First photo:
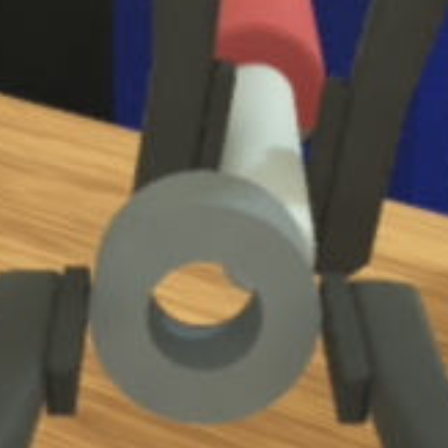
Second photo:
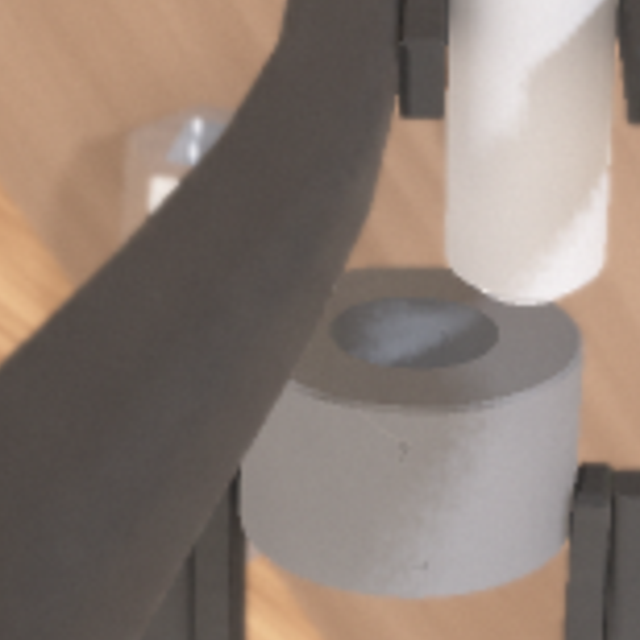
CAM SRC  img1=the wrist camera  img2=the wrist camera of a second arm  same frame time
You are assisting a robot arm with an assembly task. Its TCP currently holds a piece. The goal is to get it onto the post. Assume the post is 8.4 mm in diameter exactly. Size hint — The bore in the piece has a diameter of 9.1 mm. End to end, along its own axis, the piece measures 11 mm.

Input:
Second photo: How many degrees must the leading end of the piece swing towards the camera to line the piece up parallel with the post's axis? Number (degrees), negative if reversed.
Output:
10
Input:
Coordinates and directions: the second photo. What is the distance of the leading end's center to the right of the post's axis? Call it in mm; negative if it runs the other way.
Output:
-5.8
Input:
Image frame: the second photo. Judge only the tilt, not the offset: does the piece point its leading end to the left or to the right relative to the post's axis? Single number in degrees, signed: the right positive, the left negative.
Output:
1
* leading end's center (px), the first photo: (202, 274)
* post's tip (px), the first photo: (267, 263)
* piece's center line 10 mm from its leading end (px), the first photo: (204, 314)
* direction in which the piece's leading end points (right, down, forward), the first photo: [-0.01, -0.32, 0.95]
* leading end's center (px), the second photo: (414, 331)
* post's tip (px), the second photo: (524, 276)
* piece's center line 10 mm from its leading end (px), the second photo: (407, 498)
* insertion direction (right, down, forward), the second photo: [0.04, -0.89, -0.45]
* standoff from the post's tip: 3.7 mm
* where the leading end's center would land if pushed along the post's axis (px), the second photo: (415, 274)
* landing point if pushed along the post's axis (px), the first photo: (202, 254)
